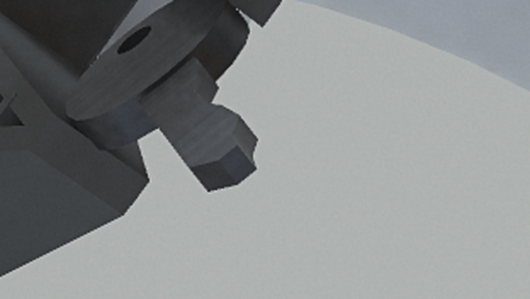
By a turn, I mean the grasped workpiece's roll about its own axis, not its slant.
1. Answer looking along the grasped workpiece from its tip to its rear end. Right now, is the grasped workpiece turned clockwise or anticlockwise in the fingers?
clockwise
